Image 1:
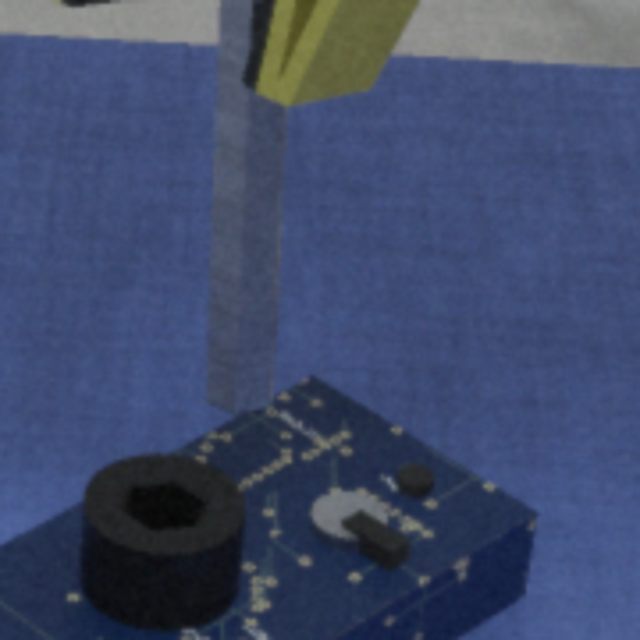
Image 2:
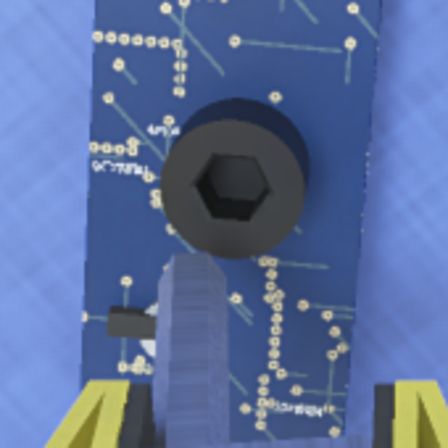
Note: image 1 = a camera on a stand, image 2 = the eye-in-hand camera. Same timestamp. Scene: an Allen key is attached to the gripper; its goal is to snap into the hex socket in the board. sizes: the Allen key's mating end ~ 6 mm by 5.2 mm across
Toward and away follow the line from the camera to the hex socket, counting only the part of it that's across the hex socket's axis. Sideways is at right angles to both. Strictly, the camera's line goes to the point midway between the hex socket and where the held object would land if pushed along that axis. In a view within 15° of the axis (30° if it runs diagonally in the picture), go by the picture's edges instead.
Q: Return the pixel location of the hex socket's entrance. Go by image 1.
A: (164, 502)

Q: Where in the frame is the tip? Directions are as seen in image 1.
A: (239, 399)

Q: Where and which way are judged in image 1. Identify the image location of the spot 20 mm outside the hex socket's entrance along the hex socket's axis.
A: (178, 302)

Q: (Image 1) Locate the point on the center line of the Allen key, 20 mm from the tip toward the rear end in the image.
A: (249, 174)

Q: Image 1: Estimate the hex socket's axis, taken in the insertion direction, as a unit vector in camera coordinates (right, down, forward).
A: [-0.01, 0.83, 0.56]

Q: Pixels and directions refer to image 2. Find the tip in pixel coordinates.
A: (192, 278)

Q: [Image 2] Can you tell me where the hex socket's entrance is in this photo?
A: (231, 190)

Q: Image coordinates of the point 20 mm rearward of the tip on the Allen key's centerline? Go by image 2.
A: (191, 379)

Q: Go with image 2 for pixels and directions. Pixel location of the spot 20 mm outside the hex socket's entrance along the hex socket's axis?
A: (208, 260)

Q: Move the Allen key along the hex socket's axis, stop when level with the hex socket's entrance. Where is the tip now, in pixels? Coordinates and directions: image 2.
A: (204, 246)

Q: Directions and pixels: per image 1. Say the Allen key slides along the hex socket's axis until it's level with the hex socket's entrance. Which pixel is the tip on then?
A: (232, 488)

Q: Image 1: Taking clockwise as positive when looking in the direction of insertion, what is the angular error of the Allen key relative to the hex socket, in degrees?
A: -7°

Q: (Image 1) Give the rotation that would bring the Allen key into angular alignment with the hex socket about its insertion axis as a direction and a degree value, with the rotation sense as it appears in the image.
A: clockwise 7 deg

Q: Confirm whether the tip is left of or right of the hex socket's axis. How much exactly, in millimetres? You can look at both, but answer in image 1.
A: right, 5 mm

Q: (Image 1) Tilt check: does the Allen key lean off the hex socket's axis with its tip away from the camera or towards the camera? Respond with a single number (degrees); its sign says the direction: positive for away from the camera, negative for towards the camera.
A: -7

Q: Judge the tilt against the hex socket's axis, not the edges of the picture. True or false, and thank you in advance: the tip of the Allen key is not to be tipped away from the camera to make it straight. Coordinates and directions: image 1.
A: False

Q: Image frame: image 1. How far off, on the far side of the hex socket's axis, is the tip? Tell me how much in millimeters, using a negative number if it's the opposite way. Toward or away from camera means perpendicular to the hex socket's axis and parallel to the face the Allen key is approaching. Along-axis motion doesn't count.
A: 3

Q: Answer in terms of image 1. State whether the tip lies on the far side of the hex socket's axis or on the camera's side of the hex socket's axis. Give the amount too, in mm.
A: far side, 3 mm

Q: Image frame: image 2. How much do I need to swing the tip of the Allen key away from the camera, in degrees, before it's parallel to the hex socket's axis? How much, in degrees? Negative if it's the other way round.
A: 2
